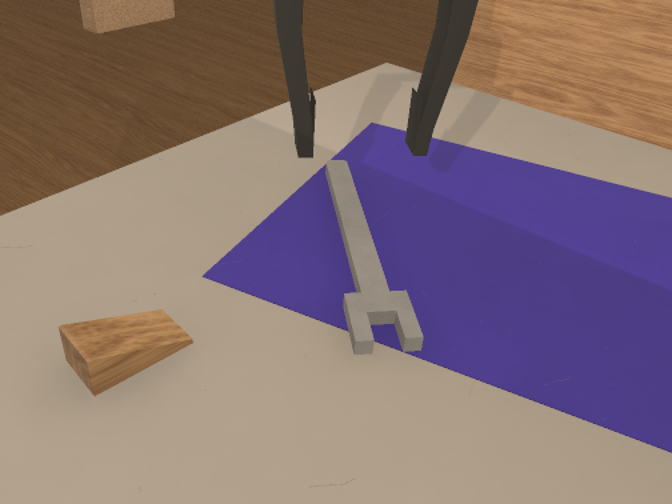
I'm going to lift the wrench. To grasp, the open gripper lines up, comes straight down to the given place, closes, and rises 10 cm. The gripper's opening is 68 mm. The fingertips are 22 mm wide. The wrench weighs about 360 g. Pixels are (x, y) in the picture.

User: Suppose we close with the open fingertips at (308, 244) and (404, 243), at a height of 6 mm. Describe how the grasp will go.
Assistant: It's held firmly, and lifts cleanly.
